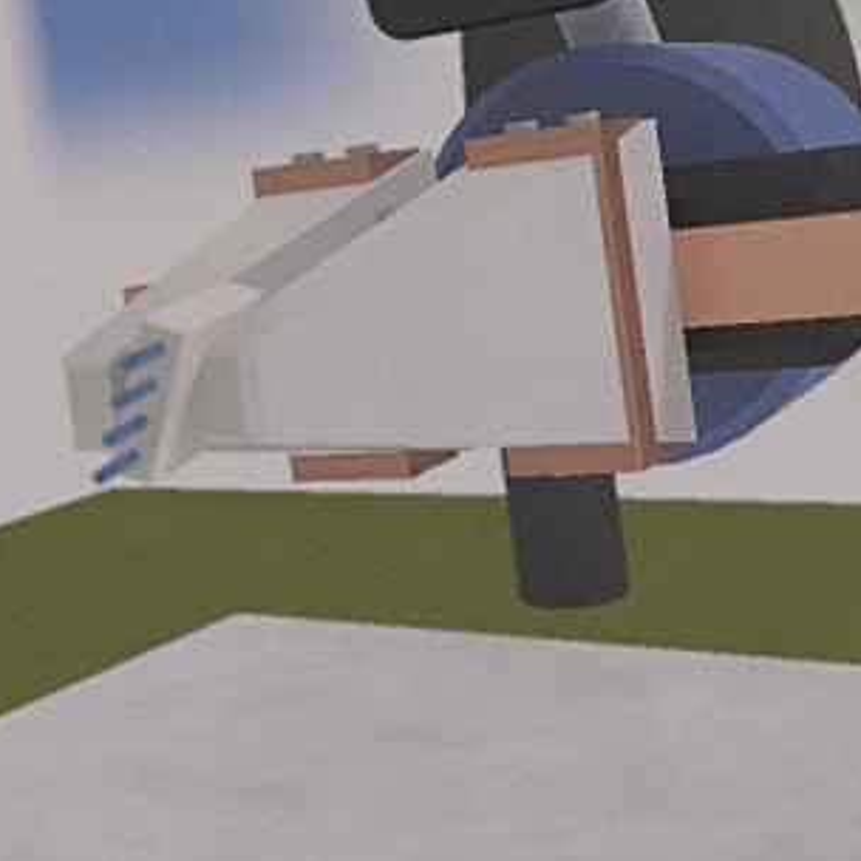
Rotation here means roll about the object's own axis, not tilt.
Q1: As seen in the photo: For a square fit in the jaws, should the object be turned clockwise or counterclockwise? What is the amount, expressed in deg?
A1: 24° counterclockwise
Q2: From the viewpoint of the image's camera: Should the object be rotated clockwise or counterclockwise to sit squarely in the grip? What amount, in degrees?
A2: 24° counterclockwise
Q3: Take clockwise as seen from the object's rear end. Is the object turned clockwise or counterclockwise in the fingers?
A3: Counterclockwise
